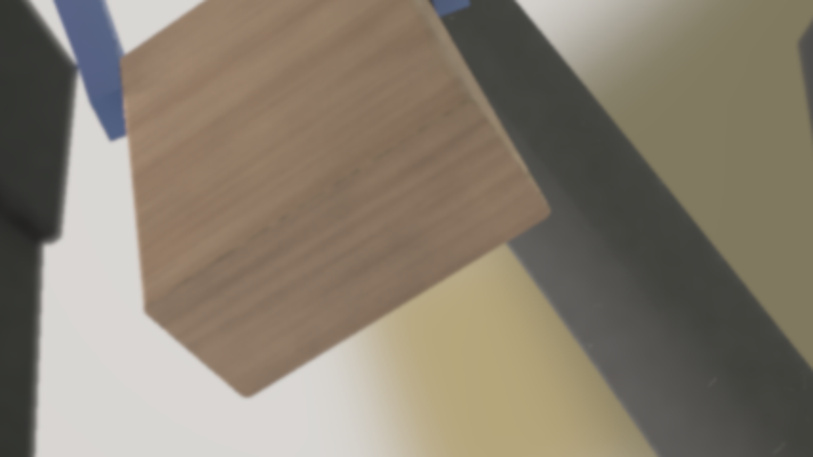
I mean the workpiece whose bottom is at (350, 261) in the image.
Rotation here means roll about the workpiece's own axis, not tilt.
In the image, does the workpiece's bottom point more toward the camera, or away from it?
Toward

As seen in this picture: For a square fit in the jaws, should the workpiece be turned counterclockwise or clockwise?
Clockwise
